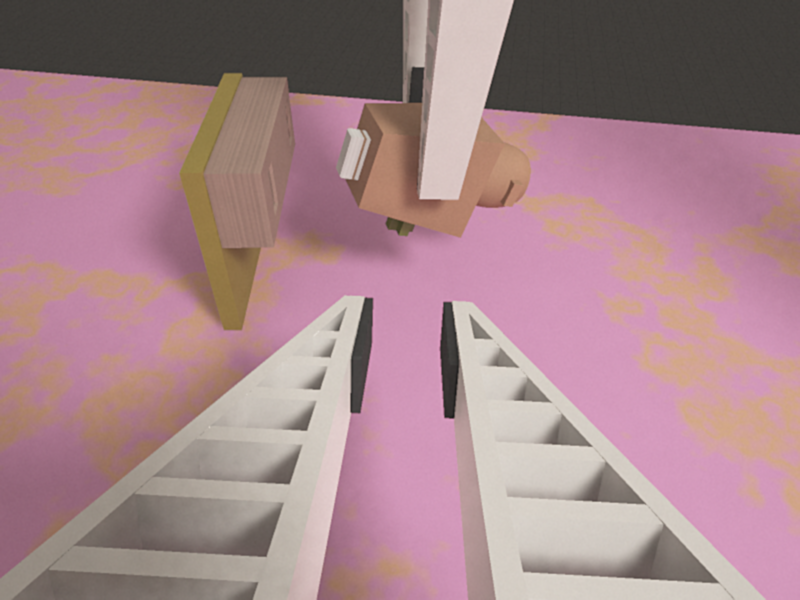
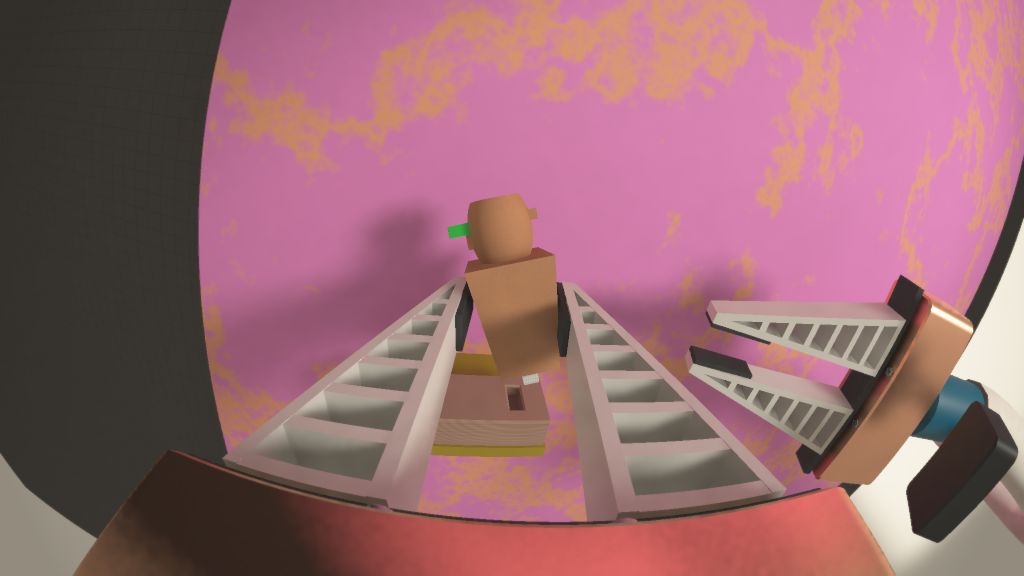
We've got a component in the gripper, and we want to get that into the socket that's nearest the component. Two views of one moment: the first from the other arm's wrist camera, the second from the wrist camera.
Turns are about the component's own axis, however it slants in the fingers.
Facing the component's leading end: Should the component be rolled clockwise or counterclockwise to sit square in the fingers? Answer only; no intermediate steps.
counterclockwise

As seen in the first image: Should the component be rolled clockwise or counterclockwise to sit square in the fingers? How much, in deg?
counterclockwise, 6°
